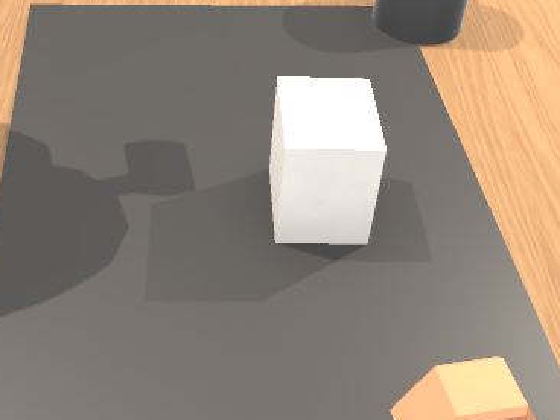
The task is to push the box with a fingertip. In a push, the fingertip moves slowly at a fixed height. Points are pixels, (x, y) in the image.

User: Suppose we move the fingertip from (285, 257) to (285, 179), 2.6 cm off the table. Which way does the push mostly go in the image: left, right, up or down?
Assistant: up

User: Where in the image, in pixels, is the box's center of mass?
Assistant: (322, 160)

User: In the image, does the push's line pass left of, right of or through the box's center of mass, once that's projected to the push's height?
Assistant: Left of it

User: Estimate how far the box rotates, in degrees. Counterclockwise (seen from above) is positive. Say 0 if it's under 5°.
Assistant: -44
